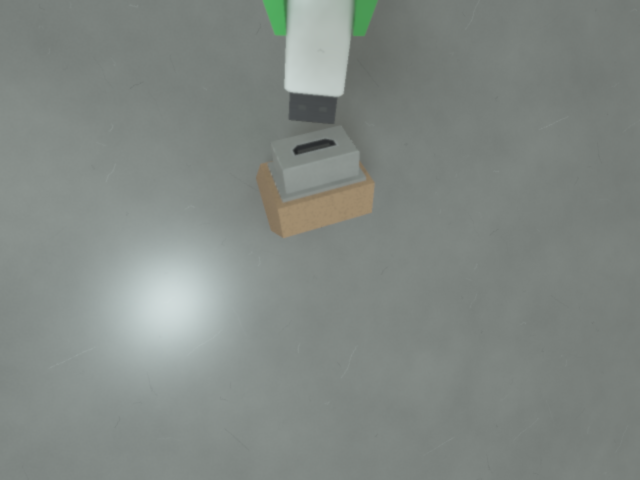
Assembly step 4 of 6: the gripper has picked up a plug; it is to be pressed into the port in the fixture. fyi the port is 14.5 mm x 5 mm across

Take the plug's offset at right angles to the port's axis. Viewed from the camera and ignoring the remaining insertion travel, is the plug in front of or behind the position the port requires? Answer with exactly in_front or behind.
in_front

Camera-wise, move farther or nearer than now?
Farther

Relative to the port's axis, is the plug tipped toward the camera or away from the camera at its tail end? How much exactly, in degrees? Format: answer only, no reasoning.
Away, 12.2°

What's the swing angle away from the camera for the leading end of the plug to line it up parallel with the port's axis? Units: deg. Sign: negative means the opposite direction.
12.2

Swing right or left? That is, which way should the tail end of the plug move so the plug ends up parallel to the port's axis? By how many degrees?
Left, 8.4°

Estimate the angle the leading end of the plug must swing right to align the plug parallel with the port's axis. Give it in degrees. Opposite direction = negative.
8.4

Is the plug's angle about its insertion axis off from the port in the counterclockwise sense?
No.

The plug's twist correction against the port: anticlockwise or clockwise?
The twist correction is anticlockwise.
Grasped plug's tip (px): (311, 119)
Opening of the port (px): (313, 146)
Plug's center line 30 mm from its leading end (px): (320, 5)
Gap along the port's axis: 10.4 mm
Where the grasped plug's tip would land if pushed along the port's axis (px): (313, 147)
